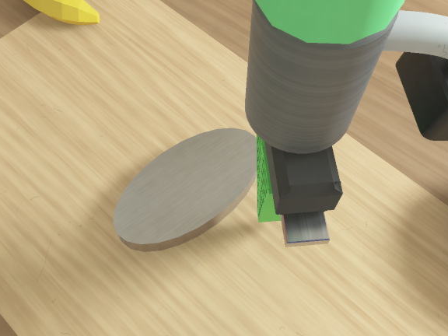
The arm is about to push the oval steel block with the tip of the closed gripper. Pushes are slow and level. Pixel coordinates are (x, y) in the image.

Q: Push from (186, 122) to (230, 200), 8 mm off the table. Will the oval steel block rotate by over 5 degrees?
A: Yes.
